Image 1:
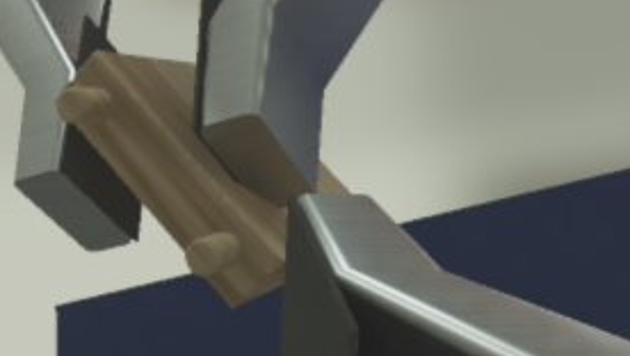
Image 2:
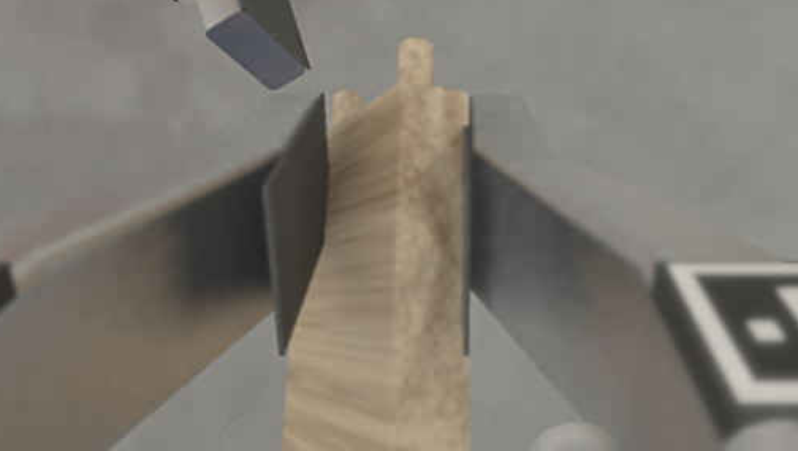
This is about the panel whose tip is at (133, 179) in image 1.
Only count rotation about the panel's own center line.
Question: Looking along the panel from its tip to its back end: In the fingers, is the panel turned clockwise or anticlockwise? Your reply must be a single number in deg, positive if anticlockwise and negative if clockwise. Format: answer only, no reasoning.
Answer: 29.6

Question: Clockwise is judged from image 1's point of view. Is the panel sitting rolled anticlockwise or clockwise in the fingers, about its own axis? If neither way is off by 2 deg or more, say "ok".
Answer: Anticlockwise
